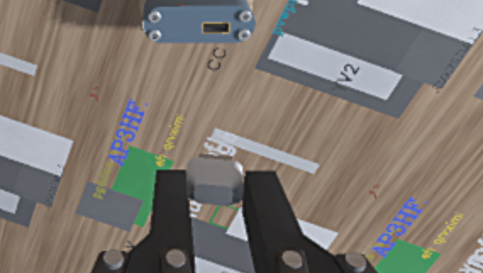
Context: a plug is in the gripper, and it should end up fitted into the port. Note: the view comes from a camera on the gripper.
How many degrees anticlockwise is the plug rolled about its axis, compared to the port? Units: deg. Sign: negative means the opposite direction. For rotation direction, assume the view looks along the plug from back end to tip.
-1
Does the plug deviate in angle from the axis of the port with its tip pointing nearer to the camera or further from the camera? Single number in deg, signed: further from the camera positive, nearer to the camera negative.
24
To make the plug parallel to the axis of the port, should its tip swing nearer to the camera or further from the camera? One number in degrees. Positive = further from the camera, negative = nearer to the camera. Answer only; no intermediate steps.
-24
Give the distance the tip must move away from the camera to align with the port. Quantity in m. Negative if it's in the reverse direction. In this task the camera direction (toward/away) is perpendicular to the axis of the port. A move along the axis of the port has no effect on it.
-0.012
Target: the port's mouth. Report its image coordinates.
[215, 28]
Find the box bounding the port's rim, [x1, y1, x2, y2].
[202, 23, 229, 32]
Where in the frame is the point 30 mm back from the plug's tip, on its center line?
[213, 193]
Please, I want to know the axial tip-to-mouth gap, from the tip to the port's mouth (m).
0.077 m
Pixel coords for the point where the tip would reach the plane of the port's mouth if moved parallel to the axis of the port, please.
[197, 53]
